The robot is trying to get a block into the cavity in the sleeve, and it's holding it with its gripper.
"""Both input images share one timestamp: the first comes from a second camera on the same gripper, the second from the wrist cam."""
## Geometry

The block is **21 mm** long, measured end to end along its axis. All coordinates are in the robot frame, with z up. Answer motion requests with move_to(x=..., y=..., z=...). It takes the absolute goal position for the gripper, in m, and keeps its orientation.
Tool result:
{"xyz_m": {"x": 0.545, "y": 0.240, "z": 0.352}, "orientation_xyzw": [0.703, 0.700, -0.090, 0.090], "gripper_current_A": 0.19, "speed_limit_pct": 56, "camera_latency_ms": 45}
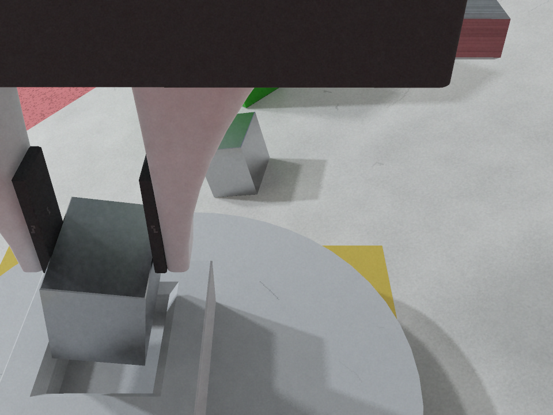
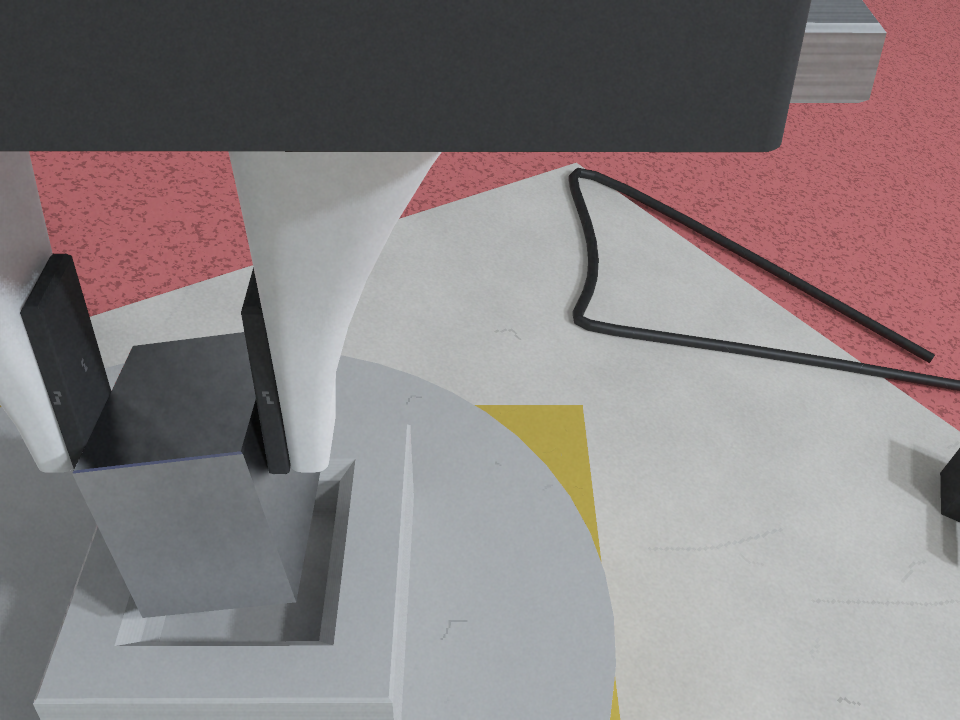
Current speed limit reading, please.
56%
